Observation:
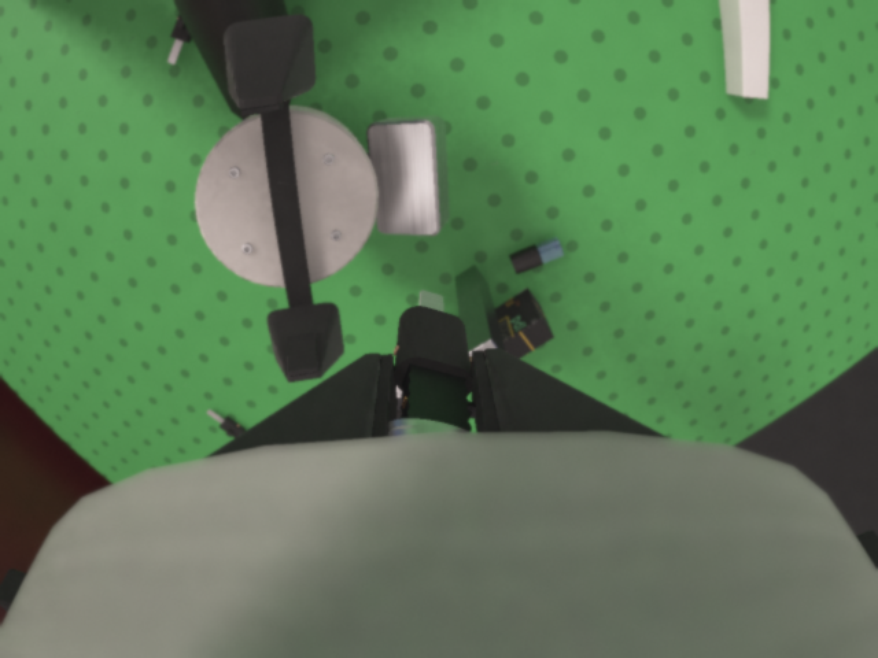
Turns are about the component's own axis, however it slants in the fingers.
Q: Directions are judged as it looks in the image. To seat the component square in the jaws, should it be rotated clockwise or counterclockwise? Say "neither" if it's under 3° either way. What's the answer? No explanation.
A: counterclockwise
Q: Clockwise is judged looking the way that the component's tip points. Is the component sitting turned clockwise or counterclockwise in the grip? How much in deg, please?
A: clockwise, 21°
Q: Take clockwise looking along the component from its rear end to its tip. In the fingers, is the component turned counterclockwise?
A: no
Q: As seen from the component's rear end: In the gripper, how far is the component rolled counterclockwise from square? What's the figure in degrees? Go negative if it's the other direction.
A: -21
